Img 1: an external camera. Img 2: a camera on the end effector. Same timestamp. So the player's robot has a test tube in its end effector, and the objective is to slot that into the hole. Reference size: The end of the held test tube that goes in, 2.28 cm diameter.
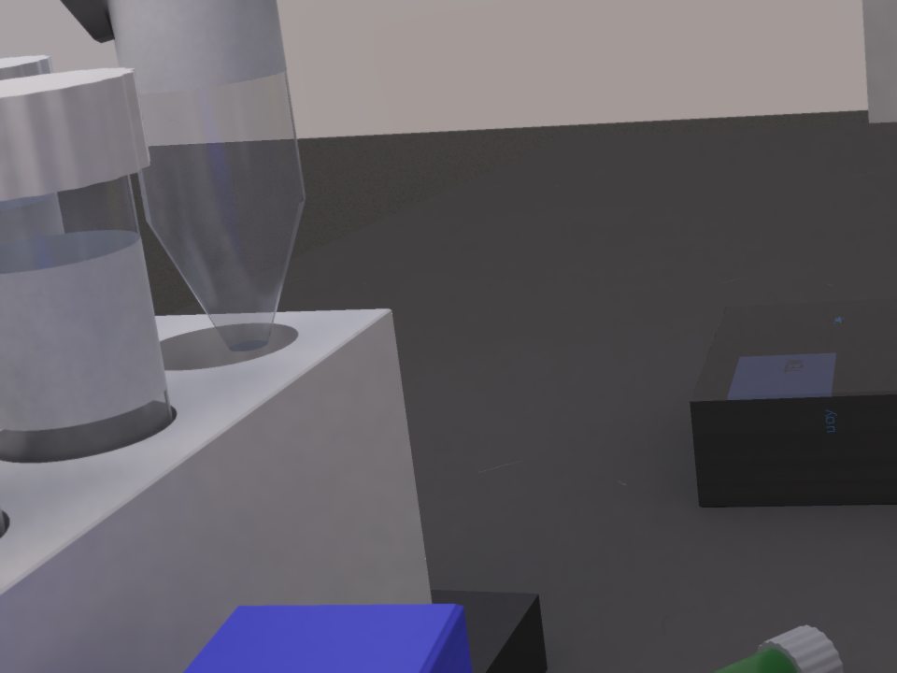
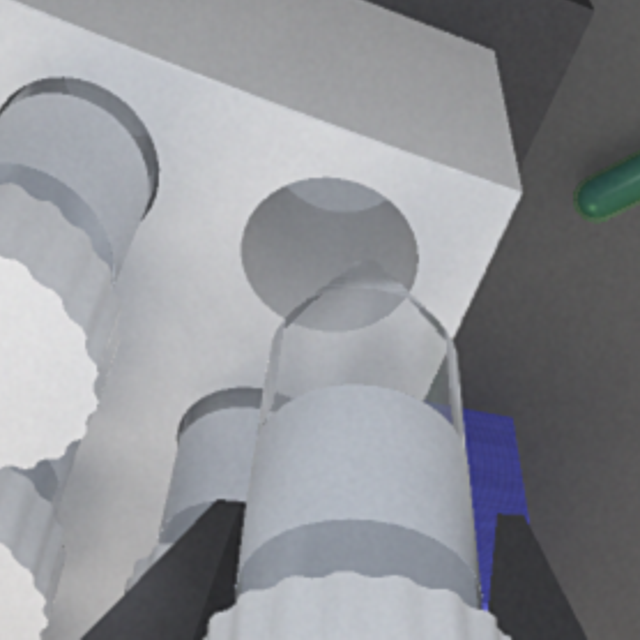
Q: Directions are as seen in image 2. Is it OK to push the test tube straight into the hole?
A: Not yet. Move the test tube 5.3 mm left and 2.4 mm to the near side. Then push it straight in.
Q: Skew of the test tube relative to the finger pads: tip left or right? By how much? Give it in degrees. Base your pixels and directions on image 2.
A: Left, 9°
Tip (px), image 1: (248, 345)
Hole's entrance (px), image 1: (217, 345)
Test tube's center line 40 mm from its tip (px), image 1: (204, 71)
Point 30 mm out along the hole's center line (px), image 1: (183, 144)
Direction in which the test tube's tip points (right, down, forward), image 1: [0.12, 0.96, 0.26]
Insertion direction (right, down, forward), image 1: [0.12, 0.96, 0.26]
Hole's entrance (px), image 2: (329, 257)
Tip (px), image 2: (366, 277)
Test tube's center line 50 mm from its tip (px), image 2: (359, 544)
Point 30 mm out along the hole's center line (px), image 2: (315, 396)
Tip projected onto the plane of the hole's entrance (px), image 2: (366, 276)
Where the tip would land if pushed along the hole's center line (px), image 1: (248, 346)
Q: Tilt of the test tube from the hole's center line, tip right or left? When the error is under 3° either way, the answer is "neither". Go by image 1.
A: neither
